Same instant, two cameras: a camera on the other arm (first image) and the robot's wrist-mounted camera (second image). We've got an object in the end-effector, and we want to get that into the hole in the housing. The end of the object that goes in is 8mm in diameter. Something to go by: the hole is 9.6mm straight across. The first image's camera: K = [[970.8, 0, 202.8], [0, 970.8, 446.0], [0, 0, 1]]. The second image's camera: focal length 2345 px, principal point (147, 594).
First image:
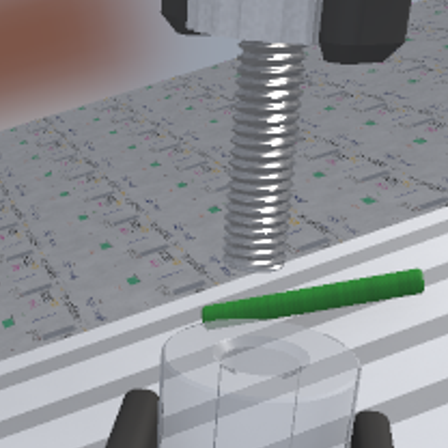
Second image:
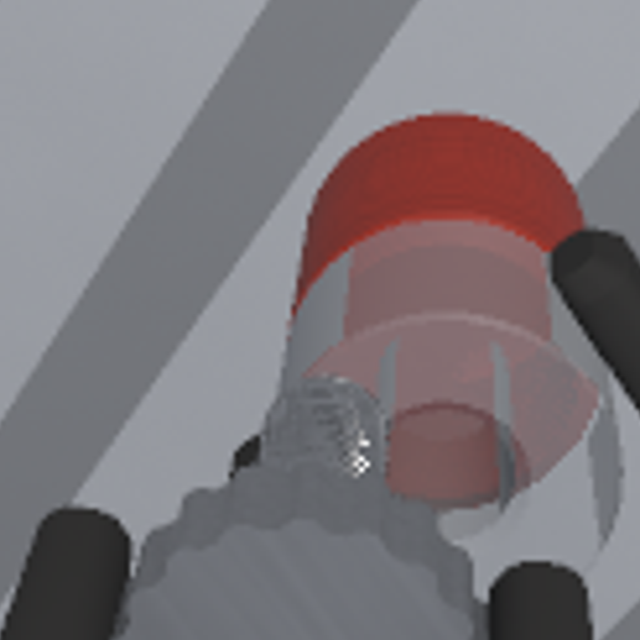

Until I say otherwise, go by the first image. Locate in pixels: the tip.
(253, 262)
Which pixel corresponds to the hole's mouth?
(261, 355)
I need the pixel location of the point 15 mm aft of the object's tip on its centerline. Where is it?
(264, 137)
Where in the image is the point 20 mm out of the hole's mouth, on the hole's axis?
(278, 184)
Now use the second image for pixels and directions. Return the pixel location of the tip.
(326, 431)
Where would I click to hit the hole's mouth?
(442, 483)
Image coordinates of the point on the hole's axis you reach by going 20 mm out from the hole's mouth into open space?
(441, 624)
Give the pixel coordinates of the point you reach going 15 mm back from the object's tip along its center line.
(313, 536)
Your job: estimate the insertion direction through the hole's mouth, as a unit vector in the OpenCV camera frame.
[0.11, -0.45, 0.88]
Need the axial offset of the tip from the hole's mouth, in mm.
7.8
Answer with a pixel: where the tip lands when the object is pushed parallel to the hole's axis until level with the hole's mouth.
(331, 384)
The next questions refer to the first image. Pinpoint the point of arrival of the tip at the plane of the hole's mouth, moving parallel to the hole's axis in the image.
(247, 322)
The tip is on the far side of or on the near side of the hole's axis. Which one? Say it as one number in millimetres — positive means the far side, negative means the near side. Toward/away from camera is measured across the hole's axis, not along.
9.9
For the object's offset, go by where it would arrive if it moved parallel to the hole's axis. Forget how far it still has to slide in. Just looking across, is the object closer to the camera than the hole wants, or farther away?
farther away
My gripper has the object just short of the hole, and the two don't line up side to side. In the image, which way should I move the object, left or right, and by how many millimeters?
Right, 2.0 mm
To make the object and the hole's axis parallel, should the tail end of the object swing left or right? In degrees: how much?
0 deg
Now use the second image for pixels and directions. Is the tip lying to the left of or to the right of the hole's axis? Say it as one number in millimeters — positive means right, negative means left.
-7.6
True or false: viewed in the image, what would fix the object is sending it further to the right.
True
